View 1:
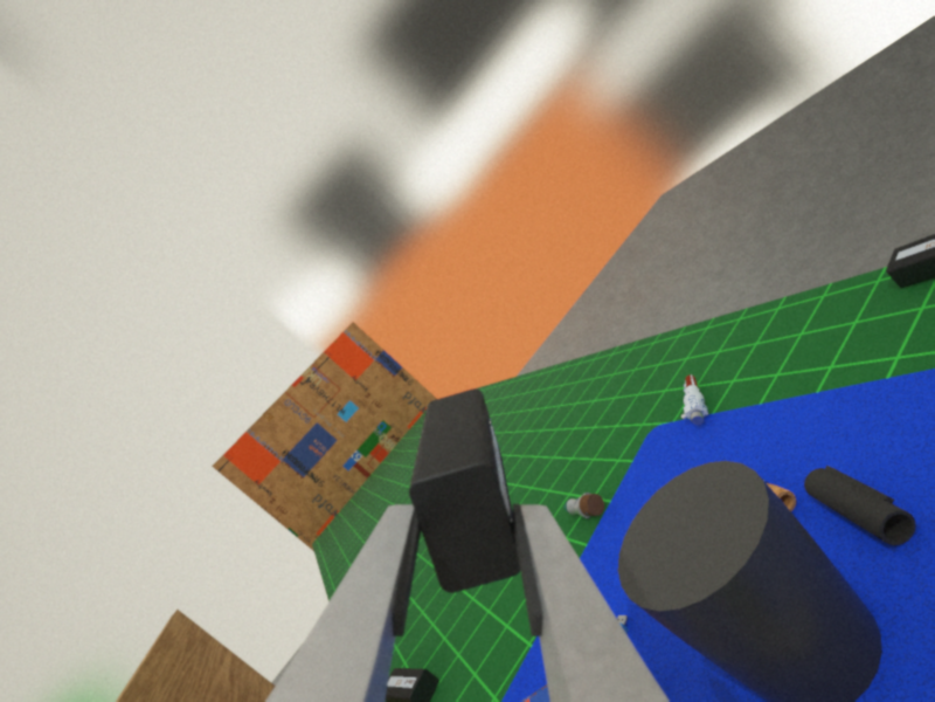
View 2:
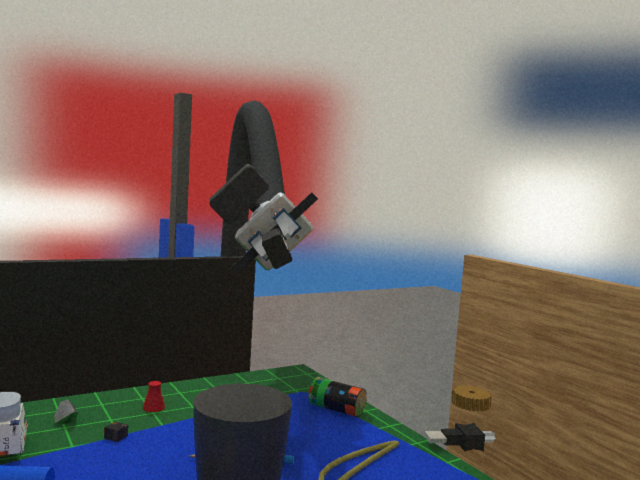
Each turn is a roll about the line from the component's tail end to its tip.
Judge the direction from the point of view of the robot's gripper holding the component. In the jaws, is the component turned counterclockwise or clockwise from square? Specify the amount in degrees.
17° counterclockwise
